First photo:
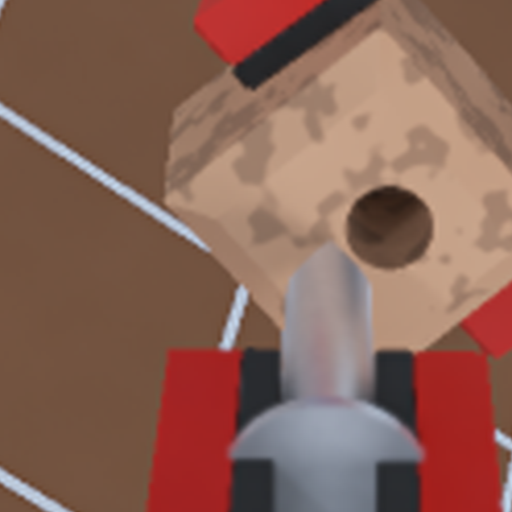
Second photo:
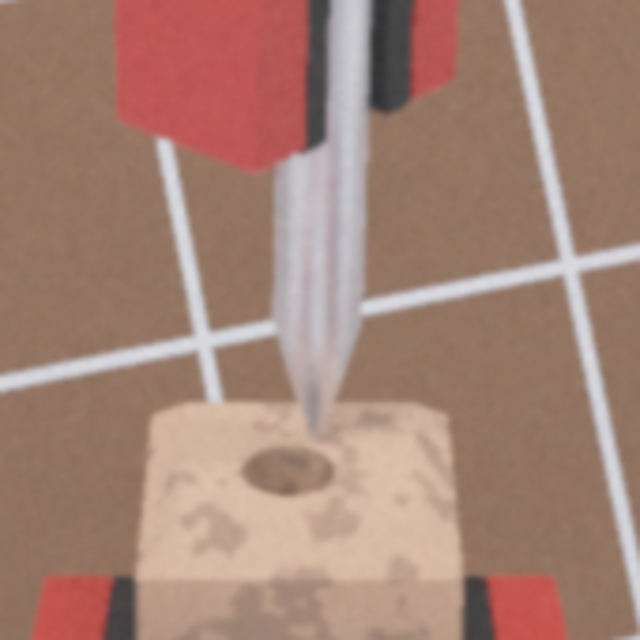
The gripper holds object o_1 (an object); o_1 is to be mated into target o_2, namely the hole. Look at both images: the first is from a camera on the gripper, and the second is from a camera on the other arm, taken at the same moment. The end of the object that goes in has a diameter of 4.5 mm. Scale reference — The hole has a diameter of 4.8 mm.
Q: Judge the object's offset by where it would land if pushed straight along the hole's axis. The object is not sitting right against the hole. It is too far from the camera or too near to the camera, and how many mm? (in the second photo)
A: Too far from the camera, by 3.1 mm.
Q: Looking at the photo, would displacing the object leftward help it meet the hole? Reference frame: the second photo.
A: Yes
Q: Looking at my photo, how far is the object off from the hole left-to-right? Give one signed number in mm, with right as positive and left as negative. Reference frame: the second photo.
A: +1.3 mm
